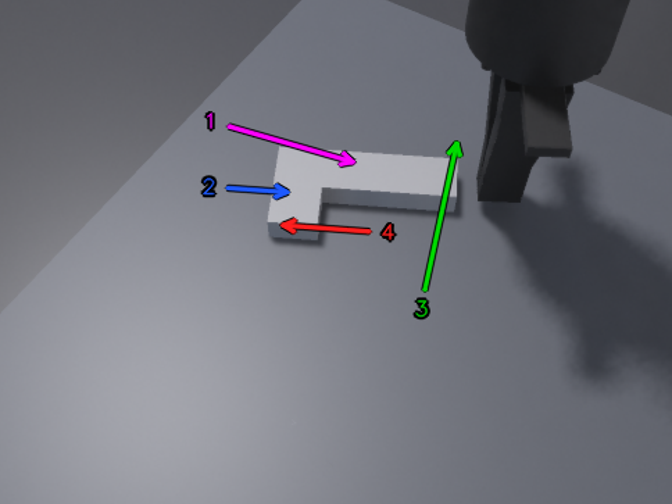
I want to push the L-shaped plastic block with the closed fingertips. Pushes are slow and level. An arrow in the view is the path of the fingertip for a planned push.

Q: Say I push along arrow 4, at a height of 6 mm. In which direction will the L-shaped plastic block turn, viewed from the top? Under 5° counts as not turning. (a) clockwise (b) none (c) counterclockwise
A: a
